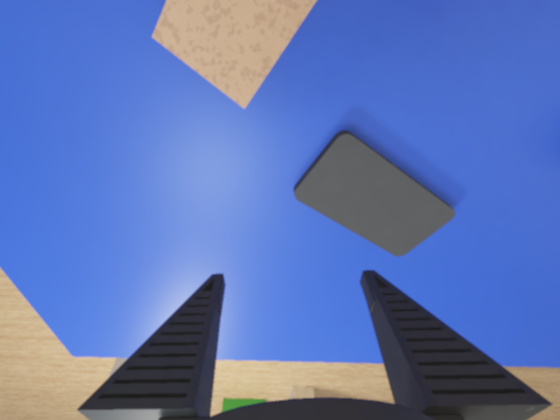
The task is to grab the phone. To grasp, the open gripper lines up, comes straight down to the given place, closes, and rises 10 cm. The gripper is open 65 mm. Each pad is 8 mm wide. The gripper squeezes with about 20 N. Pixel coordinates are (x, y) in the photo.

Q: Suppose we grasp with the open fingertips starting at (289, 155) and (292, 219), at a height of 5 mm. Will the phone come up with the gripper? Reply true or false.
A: false
